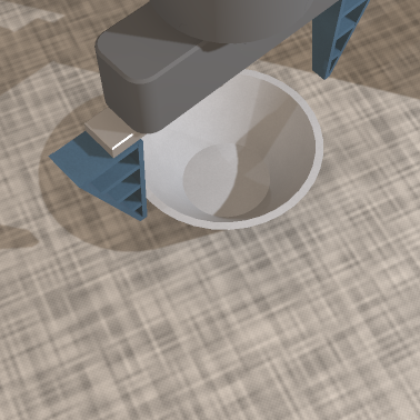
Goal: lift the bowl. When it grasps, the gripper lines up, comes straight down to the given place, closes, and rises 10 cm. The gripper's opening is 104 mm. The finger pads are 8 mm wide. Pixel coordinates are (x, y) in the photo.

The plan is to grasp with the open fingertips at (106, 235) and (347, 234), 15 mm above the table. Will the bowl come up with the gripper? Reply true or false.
false
